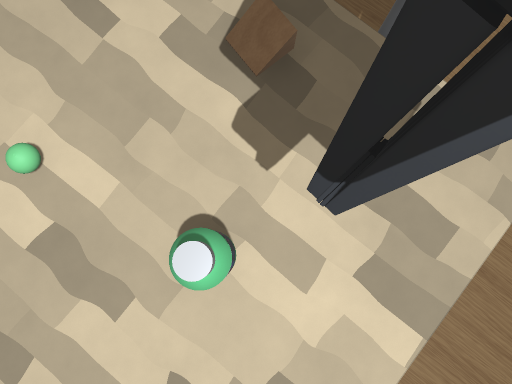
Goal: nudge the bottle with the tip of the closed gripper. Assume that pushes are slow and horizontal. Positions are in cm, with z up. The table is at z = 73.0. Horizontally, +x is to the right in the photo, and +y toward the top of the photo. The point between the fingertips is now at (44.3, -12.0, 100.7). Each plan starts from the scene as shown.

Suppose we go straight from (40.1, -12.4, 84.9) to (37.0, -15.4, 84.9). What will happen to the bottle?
It starts to tip over.

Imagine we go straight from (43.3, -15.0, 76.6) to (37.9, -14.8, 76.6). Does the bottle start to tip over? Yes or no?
No
